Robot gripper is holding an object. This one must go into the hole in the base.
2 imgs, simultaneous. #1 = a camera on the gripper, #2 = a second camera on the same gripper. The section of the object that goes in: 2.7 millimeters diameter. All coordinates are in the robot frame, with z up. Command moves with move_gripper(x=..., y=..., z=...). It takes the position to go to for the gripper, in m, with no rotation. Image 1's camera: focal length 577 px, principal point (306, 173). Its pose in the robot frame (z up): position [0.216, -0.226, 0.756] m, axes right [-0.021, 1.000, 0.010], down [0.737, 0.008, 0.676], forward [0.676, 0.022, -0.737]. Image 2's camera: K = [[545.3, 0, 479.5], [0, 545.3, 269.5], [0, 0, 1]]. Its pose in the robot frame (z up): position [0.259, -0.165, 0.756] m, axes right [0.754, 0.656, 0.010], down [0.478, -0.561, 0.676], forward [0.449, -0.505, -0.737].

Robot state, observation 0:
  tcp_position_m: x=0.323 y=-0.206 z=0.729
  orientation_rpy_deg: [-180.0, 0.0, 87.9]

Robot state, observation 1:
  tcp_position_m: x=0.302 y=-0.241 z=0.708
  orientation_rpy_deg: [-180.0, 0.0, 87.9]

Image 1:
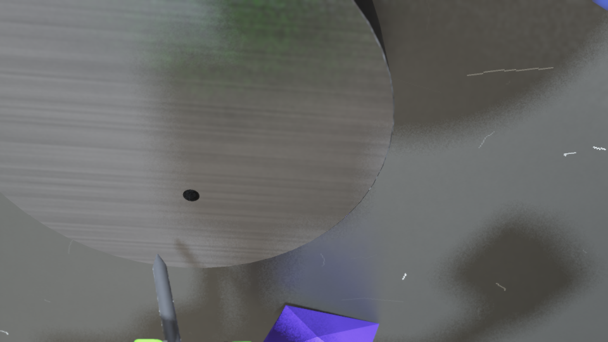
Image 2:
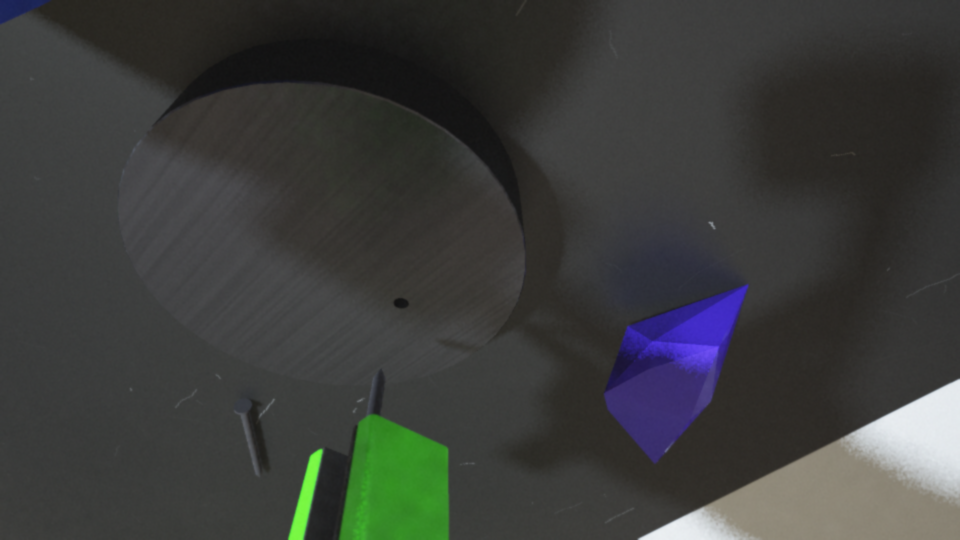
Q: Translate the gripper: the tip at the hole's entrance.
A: move_gripper(x=0.302, y=-0.237, z=0.691)
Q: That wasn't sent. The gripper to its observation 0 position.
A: move_gripper(x=0.323, y=-0.206, z=0.729)
